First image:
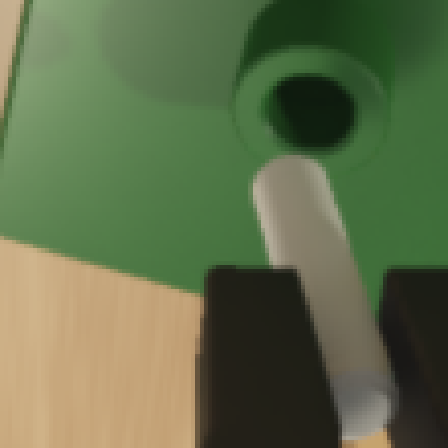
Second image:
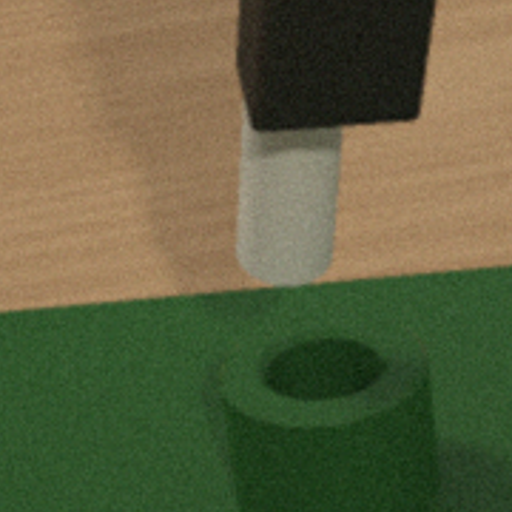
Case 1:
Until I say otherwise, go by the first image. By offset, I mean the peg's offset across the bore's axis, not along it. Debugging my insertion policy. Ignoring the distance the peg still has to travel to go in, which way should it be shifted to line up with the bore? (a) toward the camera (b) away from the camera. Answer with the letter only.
a
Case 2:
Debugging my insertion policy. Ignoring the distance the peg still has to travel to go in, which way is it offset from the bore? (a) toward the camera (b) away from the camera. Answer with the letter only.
b
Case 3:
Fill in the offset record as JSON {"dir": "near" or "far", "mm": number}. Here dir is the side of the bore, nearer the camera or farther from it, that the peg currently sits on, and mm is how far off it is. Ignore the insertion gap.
{"dir": "far", "mm": 2}
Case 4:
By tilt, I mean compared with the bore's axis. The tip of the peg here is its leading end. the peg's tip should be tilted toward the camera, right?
yes
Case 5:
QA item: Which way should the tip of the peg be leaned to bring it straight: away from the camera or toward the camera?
The tip should be leaned 7.1° toward the camera.
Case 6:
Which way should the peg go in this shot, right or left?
It should go right.
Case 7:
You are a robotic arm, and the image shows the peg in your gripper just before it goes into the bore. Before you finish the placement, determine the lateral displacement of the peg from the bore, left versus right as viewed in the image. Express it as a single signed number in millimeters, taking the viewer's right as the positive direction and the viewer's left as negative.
-1 mm
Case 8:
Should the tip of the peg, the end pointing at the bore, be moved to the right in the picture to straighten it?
Yes
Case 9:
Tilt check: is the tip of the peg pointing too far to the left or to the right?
left
